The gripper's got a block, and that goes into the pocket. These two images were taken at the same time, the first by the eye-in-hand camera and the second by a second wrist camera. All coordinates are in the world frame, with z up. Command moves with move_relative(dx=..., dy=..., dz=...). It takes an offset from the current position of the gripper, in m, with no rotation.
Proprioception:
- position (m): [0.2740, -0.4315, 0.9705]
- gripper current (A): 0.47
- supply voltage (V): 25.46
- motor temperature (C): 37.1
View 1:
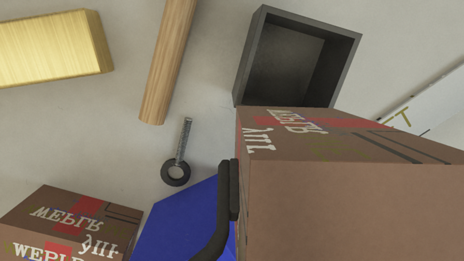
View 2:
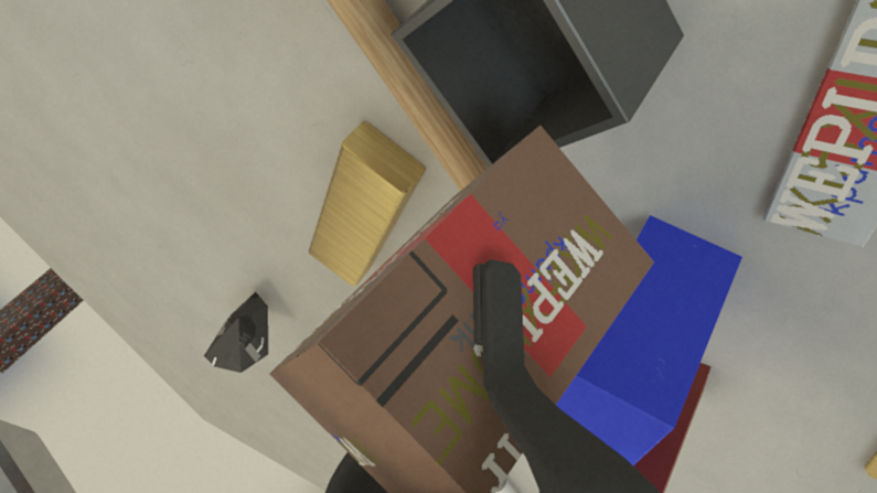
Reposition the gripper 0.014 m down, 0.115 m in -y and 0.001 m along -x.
move_relative(dx=-0.0010, dy=-0.1150, dz=-0.0140)
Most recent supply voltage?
25.46 V
